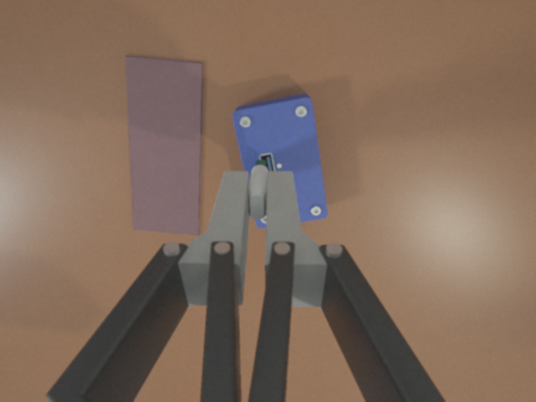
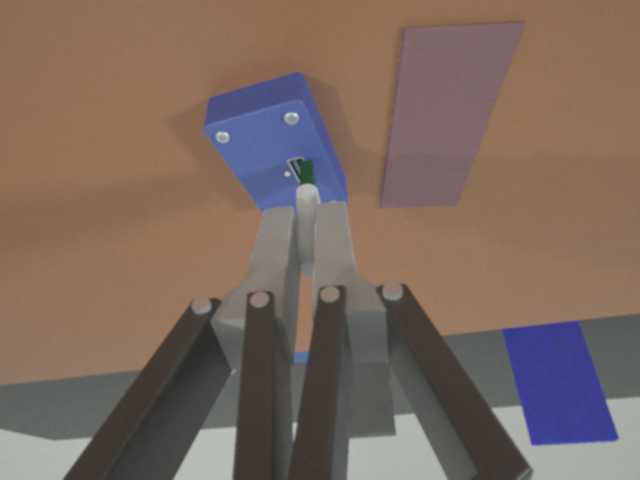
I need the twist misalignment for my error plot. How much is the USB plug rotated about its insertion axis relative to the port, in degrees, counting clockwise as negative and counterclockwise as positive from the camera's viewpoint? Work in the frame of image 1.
-10°
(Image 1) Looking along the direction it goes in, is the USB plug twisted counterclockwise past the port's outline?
No.
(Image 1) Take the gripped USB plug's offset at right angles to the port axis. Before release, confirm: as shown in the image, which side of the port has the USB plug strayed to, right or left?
Left
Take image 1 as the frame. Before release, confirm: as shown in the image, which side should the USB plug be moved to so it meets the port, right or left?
Right
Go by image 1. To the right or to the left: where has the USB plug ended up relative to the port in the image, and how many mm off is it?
To the left, 2.9 mm
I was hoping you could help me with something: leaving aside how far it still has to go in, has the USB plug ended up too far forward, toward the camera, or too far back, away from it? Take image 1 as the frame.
back
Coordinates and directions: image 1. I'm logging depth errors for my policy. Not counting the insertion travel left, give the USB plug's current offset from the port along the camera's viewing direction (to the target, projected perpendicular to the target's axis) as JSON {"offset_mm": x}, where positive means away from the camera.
{"offset_mm": 1.9}
